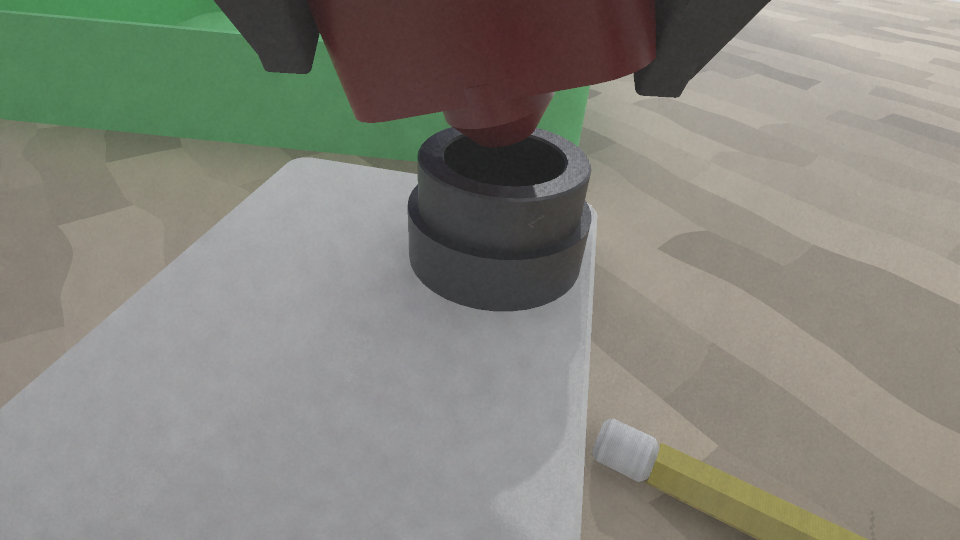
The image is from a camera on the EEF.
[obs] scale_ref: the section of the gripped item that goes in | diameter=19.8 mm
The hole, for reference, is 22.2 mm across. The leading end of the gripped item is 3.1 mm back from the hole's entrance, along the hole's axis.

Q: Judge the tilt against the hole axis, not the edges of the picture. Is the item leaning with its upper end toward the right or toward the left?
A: Its upper end is leaning toward the left.

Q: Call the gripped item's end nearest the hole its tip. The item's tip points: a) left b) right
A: b

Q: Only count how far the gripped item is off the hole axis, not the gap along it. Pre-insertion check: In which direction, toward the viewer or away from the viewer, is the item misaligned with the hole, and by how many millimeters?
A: Away from the viewer, 2.9 mm

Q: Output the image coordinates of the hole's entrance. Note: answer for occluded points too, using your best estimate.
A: (504,155)

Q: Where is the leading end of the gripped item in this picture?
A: (505,132)

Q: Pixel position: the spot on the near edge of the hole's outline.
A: (501,184)

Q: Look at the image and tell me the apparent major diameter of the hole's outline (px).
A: 121

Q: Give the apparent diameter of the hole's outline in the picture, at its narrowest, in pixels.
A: 53

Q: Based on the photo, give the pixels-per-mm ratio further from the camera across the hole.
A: 2.4

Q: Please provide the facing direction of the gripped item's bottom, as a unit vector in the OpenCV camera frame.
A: [0.25, 0.77, 0.59]

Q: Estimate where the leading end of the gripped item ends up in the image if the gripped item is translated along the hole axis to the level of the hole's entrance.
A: (504,148)

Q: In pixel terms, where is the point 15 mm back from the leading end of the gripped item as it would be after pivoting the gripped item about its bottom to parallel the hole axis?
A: (514,46)
